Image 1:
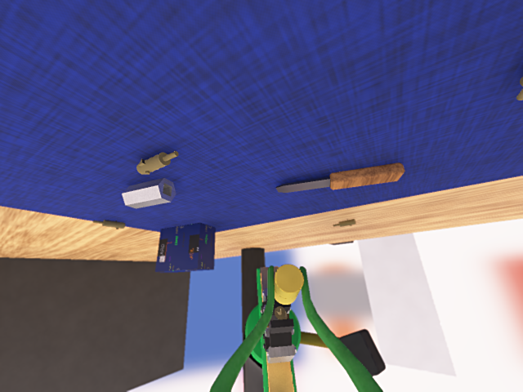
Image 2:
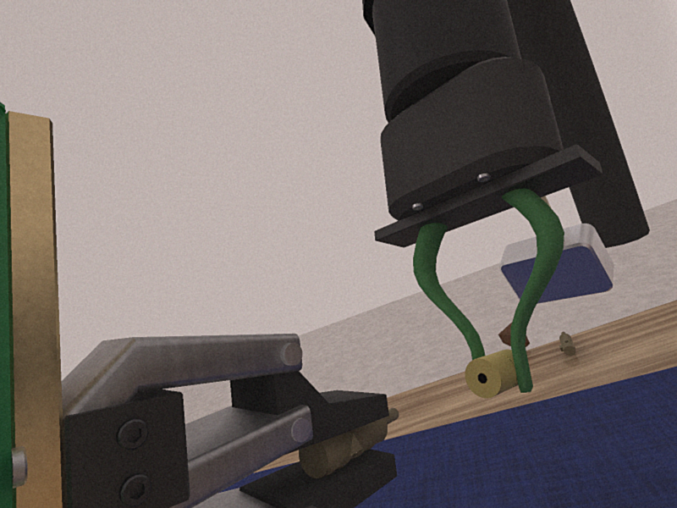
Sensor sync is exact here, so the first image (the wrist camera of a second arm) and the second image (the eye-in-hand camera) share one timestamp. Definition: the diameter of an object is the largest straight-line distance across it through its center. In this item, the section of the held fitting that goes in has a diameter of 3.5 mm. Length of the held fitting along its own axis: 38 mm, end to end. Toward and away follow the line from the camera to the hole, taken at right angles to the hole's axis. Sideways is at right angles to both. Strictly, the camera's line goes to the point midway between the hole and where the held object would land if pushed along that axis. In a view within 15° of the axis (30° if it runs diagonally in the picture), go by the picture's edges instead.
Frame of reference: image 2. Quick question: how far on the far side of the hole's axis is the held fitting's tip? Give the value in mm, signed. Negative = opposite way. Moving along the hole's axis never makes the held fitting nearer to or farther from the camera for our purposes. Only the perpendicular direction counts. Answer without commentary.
0.2

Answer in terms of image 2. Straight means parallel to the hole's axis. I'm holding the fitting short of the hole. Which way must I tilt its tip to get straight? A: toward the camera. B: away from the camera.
A

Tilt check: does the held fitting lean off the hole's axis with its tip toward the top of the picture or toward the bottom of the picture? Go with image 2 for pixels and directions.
up

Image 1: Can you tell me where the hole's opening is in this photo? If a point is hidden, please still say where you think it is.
(284, 291)

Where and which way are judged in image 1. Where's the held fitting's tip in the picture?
(278, 309)

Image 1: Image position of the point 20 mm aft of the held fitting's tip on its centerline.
(281, 314)

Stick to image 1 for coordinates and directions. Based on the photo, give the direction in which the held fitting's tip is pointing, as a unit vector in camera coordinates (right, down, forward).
[-0.18, -0.61, -0.77]

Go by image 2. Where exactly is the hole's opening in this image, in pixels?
(482, 378)

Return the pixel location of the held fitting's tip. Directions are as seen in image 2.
(394, 413)

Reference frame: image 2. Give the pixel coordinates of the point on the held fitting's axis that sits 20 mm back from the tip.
(356, 434)

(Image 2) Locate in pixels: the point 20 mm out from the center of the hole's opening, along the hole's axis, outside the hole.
(453, 389)

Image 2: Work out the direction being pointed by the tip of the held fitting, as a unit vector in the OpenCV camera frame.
[0.59, 0.04, 0.81]

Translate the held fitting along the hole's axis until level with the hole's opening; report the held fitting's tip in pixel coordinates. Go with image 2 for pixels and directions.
(481, 378)

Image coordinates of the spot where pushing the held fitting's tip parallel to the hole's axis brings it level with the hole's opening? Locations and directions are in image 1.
(284, 291)
